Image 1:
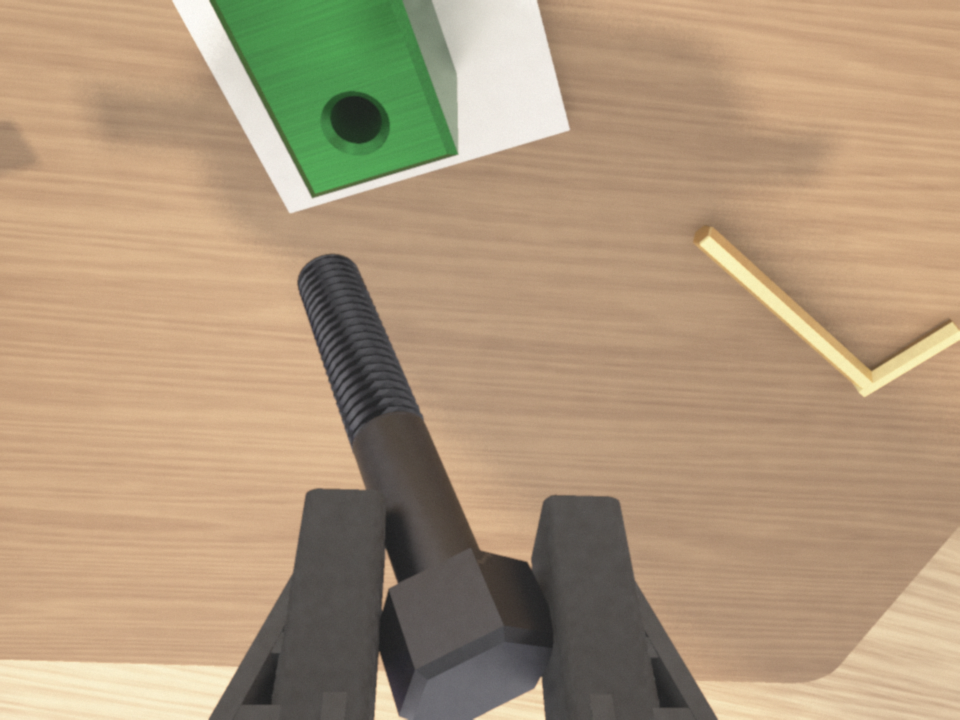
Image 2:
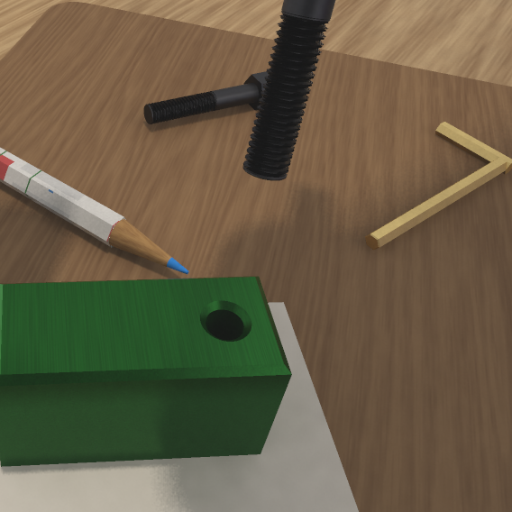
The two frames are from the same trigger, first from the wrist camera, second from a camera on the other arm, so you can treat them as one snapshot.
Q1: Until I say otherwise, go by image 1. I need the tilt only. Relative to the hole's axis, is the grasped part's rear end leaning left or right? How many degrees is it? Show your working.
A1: Tip at [328, 278]
50 mm back along its center line: [467, 640]
If it were straight, that would be at [257, 667]
The difference has a component of 203.2 px right
At about 12.56 px/mm, that's 203.2 / 12.56 = 16.2 mm
Its rear end leans asin(16.2 / 50) = 19° that way, so its tip points left
Answer: 19° right

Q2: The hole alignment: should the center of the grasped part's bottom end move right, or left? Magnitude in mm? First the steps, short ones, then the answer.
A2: Tip at [328, 278], hole at [355, 124]
Gap along the axis ≈ 41.1 mm
Pushed straight in, it lands at [356, 124]
Its miss has a component of 0.7 px right
Scale that way ≈ 6.38 px/mm
Offset = 0.7 / 6.38 = 0.1 mm
Answer: 0.1 mm left

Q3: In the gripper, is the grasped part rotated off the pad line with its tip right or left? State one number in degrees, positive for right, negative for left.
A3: -19
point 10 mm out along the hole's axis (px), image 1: [349, 154]
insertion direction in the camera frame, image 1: [-0.03, -0.67, 0.74]
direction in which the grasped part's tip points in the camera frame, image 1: [-0.35, -0.66, 0.67]
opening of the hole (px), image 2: [225, 320]
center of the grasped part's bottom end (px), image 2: [264, 172]
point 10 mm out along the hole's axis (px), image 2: [233, 289]
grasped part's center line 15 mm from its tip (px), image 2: [285, 89]
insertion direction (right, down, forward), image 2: [-0.03, 0.75, 0.66]
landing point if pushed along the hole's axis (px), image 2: [225, 320]
